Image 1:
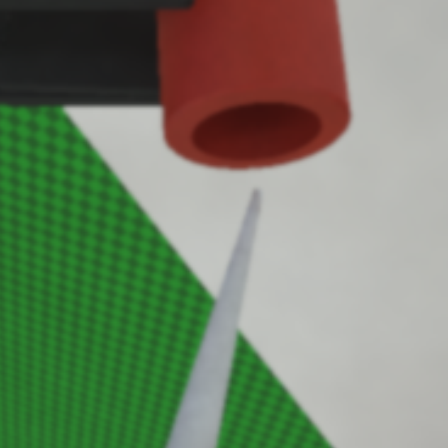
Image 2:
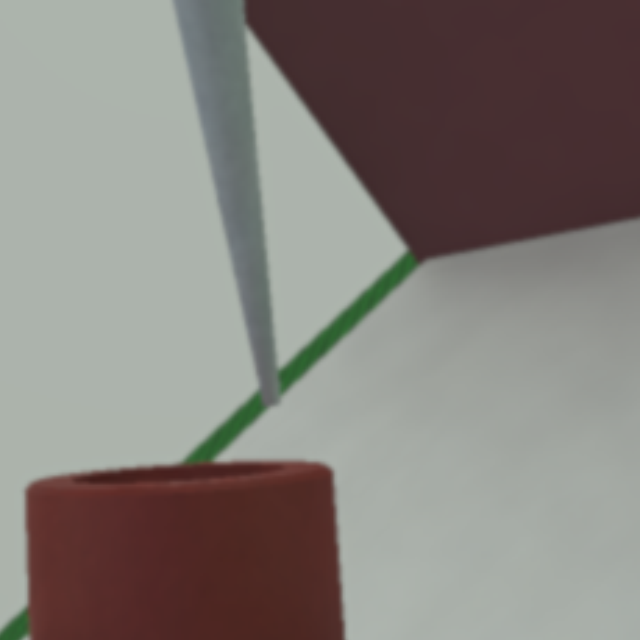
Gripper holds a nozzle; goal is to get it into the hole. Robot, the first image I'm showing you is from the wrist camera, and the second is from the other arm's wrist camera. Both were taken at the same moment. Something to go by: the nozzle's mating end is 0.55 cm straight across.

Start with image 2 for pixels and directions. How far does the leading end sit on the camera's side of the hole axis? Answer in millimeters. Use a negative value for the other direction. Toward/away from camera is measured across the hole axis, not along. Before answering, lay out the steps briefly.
Image 2: leading end at (272, 403), hole at (178, 473)
Image 1: leading end at (258, 190), hole at (256, 133)
Let g be the gap along the axis, d the offset away from image 2's camera, and s the offset to the right in image 2
s ≈ 6.0 mm
In image 2 it looks 3.7 mm out along the axis: 1.0 g + 0.07 d = 3.7
In image 1 it looks -0.3 mm across the axis (right is positive): 0.99 d + 0.15 s = -0.3
Solving: g = 3.8 mm, d = -1.2 mm
Final answer: +1.2
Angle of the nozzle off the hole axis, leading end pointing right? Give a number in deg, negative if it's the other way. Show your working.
Leading end at (272, 403)
20 mm back along its center line: (221, 83)
If it were straight, that would be at (250, 79)
The difference has a component of 31.5 px left
At about 16.04 px/mm, that's 31.5 / 16.04 = 2.0 mm
Its rear end leans asin(2.0 / 20) = 6° that way, so its leading end points right
Final answer: +6
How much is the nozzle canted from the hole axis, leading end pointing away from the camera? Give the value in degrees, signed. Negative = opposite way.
+17
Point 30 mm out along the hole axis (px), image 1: (281, 434)
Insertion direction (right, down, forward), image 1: [-0.03, -0.95, 0.31]
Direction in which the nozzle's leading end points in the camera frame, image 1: [0.28, -0.91, 0.29]
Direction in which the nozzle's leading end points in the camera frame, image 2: [0.16, 0.99, 0.05]
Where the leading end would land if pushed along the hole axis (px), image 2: (276, 469)
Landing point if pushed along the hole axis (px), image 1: (255, 158)
